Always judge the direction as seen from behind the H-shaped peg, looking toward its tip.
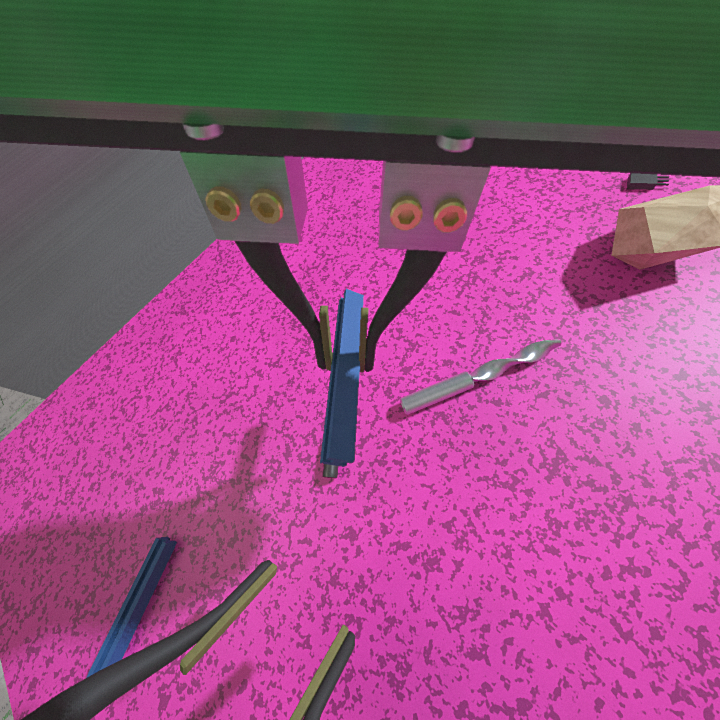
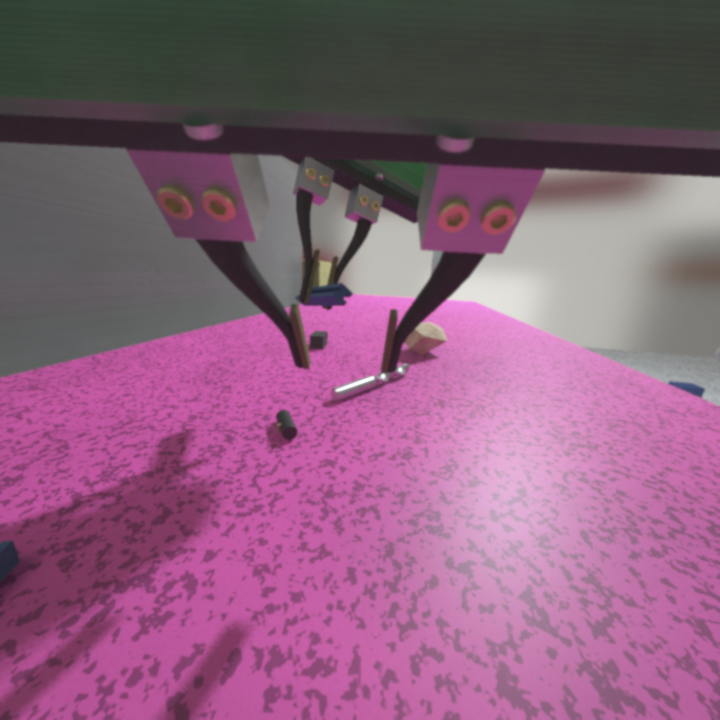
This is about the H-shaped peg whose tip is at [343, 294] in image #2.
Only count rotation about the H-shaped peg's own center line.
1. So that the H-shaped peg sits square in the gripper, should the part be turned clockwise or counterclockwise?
clockwise
